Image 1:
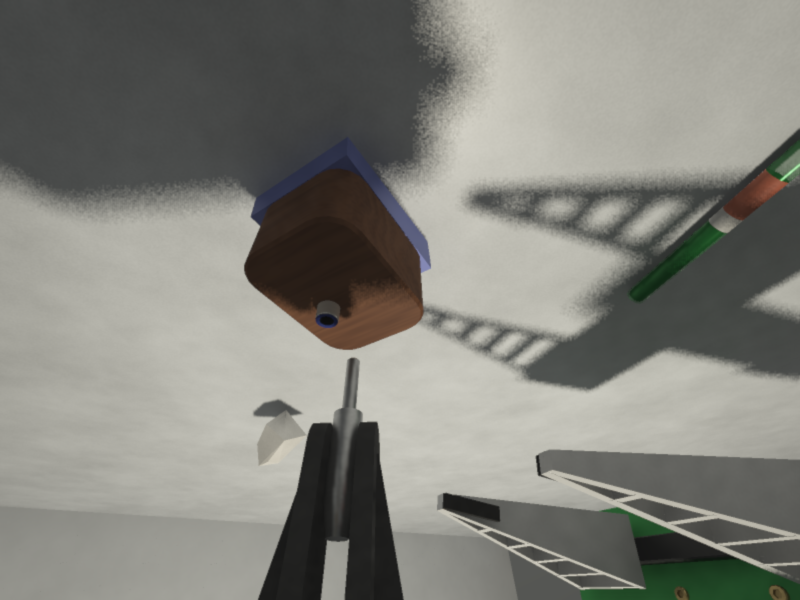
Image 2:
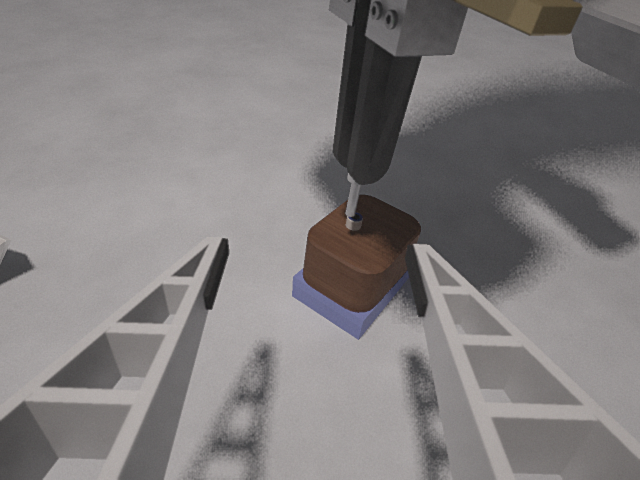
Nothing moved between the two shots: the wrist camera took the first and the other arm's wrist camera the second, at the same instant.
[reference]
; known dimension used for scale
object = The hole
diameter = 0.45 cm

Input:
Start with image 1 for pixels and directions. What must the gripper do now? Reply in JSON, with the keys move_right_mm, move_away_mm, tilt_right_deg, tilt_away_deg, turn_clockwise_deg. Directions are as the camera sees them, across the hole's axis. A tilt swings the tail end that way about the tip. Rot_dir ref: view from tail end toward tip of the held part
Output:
{"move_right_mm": -9.6, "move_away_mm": -6.4, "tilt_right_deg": 0, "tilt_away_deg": 0, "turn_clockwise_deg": 0}
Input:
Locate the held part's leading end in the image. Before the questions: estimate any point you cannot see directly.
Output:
[353, 359]
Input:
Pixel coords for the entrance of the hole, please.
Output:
[326, 320]
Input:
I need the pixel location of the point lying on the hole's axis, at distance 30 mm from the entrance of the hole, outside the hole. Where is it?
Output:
[311, 411]
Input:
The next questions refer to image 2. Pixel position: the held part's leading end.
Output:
[350, 214]
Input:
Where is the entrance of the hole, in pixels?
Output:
[355, 216]
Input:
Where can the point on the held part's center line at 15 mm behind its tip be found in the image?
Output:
[356, 185]
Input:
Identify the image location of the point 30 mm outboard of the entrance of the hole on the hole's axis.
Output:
[367, 159]
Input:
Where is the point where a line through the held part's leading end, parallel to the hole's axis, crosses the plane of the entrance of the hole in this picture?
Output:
[346, 230]
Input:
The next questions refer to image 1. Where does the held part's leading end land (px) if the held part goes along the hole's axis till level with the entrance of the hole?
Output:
[355, 336]
